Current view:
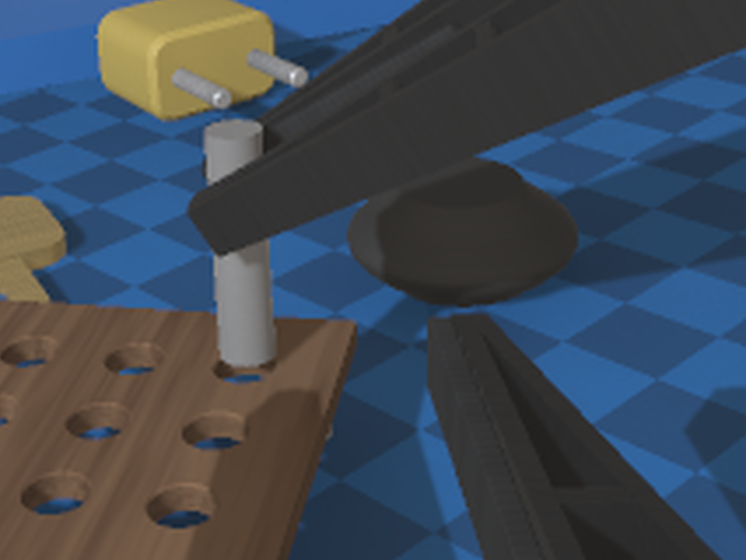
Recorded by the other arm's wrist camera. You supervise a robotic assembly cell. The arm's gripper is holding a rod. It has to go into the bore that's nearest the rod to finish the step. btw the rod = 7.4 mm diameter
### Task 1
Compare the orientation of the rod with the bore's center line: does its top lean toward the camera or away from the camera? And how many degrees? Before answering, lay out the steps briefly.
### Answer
Tip at [247, 353]
30 mm back along its center line: [233, 140]
If it were straight, that would be at [230, 143]
The difference has a component of 3.1 px away from the camera
At about 2.95 px/mm, that's 3.1 / 2.95 = 1.1 mm
Its top leans asin(1.1 / 30) = 2° that way, so its tip points toward the camera
So: away, 2°
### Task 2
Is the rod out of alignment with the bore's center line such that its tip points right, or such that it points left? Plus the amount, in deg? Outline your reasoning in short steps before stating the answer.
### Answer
Tip at [247, 353]
30 mm back along its center line: [233, 140]
If it were straight, that would be at [230, 143]
The difference has a component of 3.1 px right
At about 7.91 px/mm, that's 3.1 / 7.91 = 0.4 mm
Its top leans asin(0.4 / 30) = 1° that way, so its tip points left
So: left, 1°
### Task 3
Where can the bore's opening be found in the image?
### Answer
[244, 366]
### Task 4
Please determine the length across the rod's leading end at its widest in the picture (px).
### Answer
55 px
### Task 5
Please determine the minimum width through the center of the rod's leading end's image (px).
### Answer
26 px
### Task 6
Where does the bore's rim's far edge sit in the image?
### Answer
[243, 351]
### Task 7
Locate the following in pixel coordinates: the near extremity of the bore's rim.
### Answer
[245, 381]
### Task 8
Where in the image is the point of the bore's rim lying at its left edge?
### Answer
[214, 368]
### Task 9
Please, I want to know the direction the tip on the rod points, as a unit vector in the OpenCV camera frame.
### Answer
[0.07, 0.96, 0.28]
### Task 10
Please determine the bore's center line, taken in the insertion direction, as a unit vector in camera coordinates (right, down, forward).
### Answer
[0.09, 0.95, 0.31]
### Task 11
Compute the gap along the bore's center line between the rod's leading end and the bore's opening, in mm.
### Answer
1.6 mm
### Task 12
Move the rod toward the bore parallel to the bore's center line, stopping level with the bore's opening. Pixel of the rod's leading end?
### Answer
[248, 363]
